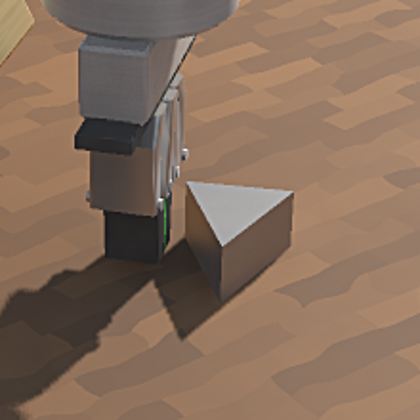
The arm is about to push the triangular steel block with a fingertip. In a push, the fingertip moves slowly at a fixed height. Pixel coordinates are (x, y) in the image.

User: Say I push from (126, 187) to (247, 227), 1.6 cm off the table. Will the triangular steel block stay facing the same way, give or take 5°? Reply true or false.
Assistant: false
